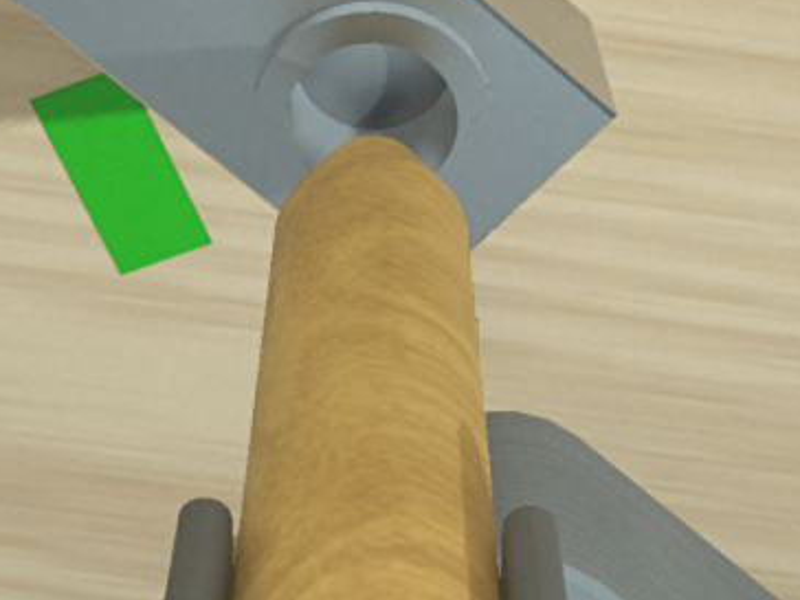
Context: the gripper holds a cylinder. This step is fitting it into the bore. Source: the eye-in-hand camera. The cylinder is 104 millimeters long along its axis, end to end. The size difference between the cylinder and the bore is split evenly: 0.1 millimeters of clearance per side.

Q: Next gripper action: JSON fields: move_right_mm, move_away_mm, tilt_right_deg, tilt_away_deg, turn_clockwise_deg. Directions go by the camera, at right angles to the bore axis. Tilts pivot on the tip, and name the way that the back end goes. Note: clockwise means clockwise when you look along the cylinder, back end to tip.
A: {"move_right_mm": -0.1, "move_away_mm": 0.0, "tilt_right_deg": 0, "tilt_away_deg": 0, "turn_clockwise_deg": 0}
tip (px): [372, 179]
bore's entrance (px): [372, 121]
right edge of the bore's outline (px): [458, 123]
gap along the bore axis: 16.9 mm
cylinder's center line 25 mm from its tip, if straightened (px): [370, 283]
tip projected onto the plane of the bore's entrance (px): [373, 121]
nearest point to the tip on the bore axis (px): [371, 179]
